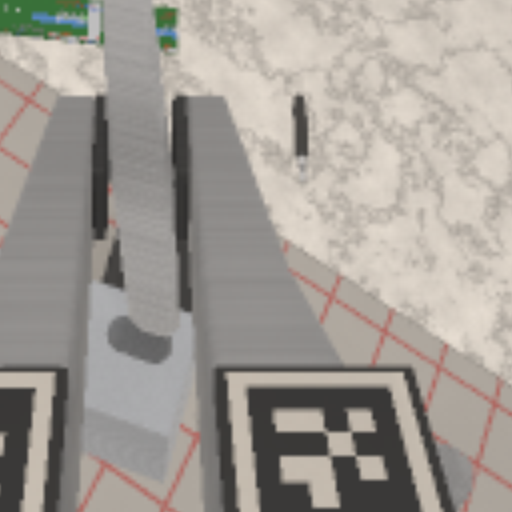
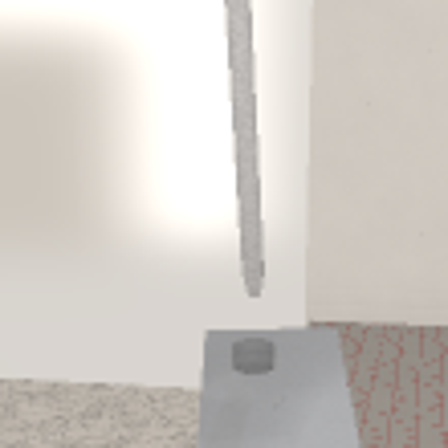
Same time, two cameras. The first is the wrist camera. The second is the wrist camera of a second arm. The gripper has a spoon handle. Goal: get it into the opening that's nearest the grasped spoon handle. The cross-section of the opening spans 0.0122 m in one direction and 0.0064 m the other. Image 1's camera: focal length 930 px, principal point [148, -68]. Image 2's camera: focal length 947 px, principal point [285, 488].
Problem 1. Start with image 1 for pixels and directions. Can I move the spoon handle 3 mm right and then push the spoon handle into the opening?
Not yet. That move goes the wrong way. Tilt the spoon handle's back end 3 degrees right and 3 degrees toward the camera, pivoting on its leading end. Shift the spoon handle 3 mm left. Then guide it straight in.

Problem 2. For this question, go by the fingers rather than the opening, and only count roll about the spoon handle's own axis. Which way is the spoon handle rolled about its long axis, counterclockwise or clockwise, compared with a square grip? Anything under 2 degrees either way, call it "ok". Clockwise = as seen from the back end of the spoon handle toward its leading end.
clockwise
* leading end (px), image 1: [154, 328]
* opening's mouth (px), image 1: [139, 339]
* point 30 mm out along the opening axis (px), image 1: [139, 275]
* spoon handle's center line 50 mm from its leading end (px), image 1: [142, 179]
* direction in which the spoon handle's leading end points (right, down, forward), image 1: [0.04, 0.70, 0.71]
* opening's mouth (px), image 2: [253, 355]
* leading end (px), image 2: [254, 289]
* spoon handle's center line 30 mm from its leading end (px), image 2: [241, 69]
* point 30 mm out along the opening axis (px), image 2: [250, 146]
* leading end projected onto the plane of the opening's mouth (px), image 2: [255, 347]
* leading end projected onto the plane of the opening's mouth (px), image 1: [154, 345]
